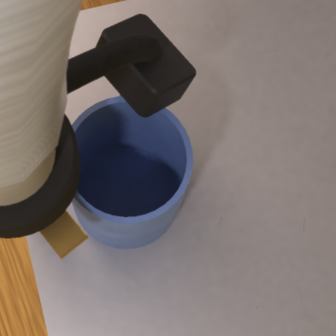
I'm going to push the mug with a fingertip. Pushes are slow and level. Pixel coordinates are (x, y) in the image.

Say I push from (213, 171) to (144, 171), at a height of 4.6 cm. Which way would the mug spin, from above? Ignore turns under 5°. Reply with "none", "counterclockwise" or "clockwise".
none
